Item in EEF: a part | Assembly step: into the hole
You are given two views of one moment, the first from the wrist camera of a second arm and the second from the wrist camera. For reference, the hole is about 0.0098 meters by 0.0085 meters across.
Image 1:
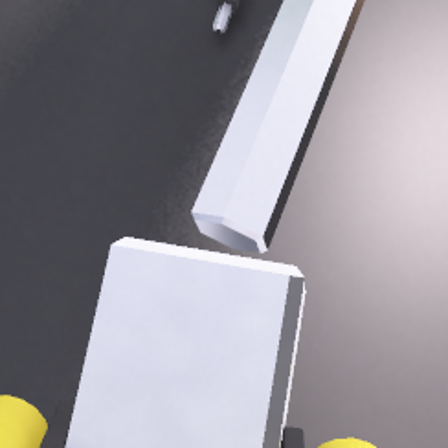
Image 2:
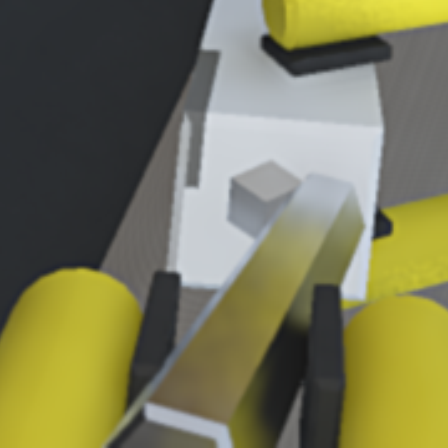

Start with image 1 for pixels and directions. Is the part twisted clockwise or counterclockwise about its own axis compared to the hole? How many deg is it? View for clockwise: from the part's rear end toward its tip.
Counterclockwise, 23°
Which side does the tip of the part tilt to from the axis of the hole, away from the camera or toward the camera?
Toward
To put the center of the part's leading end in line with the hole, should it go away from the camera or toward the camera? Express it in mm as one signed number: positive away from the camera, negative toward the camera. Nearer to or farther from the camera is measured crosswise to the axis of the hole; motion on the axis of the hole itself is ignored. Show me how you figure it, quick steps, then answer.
Image 1: tip at (227, 236), hole at (226, 264)
Image 2: tip at (324, 214), hole at (266, 202)
Let g be the gap along the axis, d the offset away from image 1's camera, and s the offset to the right in image 1
s ≈ -0.5 mm
In image 1 it looks 2.8 mm out along the axis: 1.0 g - 0.09 d = 2.8
In image 2 it looks 6.4 mm across the axis (right is positive): -1.0 d - 0.08 s = 6.4
Solving: g = 2.2 mm, d = -6.4 mm
Answer: 6.4
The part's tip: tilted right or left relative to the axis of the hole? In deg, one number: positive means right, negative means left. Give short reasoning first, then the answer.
Tip at (227, 236)
20 mm back along its center line: (292, 79)
If it were straight, that would be at (260, 61)
The difference has a component of 35.5 px right
At about 8.62 px/mm, that's 35.5 / 8.62 = 4.1 mm
Its rear end leans asin(4.1 / 20) = 12° that way, so its tip points left
Answer: -12
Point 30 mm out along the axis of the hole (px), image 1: (272, 18)
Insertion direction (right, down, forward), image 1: [-0.17, 0.92, -0.35]
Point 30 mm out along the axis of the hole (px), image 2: (254, 346)
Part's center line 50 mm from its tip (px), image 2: (237, 368)
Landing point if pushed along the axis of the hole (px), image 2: (324, 205)
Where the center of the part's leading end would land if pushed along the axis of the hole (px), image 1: (223, 258)
